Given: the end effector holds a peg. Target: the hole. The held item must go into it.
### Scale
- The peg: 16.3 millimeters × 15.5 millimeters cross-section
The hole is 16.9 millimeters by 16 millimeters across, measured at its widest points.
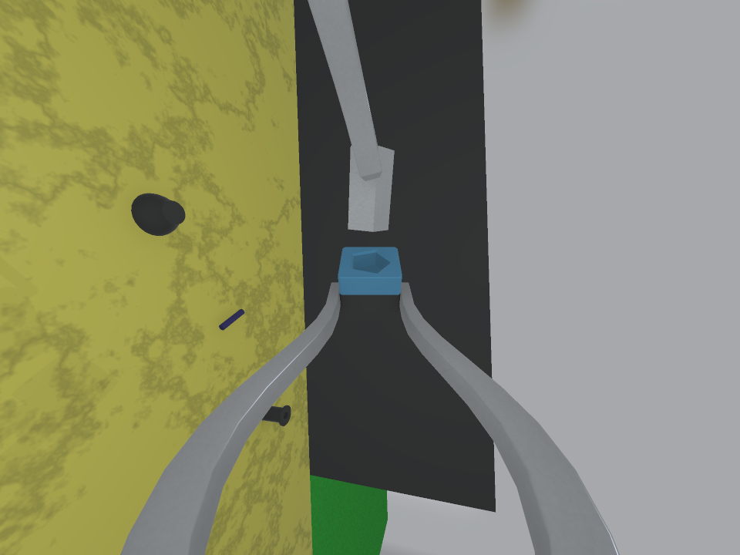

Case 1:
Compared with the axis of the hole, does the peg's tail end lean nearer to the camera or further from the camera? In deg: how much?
18° further
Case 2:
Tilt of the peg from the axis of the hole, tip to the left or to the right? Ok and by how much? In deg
3° left
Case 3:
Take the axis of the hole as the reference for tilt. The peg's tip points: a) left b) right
a
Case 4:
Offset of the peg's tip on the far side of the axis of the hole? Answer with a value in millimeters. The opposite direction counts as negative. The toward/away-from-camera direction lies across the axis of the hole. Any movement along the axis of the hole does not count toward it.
+1.4
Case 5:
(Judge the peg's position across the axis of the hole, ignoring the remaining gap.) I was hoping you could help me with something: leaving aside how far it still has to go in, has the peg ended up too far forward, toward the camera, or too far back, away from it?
back
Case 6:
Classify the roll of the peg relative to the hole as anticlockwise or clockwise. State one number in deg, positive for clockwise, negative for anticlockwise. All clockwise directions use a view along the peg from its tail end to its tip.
+2
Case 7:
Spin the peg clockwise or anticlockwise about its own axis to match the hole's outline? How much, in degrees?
2° anticlockwise
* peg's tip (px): [366, 228]
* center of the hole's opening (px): [369, 260]
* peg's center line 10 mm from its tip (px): [368, 202]
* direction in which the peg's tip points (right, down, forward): [-0.06, 0.95, 0.30]
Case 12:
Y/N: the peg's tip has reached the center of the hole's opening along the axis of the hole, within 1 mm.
no
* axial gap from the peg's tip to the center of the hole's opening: 14.2 mm
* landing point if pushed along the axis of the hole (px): [366, 258]
